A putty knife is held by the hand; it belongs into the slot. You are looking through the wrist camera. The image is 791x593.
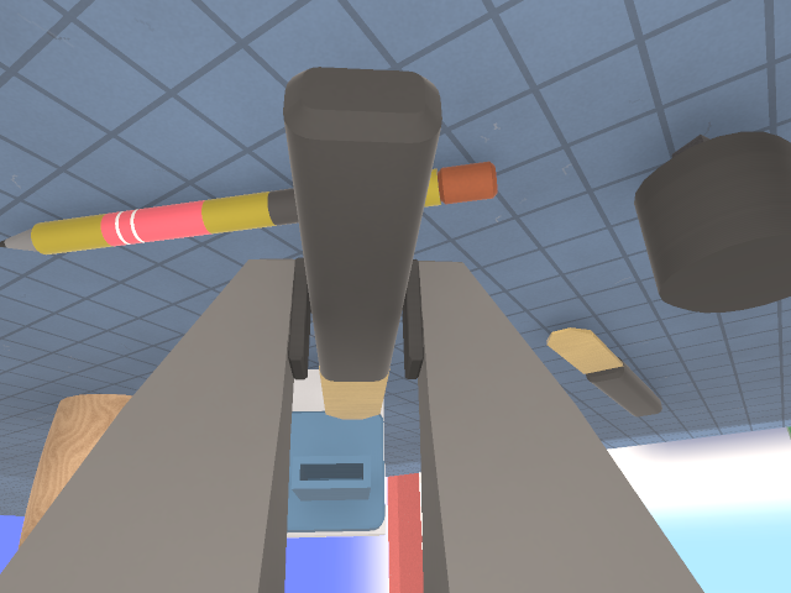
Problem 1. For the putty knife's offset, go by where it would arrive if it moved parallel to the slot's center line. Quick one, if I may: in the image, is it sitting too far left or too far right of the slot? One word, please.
right

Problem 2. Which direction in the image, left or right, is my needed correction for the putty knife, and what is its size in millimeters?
Left, 6 mm

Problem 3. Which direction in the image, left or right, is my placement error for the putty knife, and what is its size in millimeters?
Right, 6 mm

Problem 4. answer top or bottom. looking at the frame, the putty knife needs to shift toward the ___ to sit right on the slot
bottom
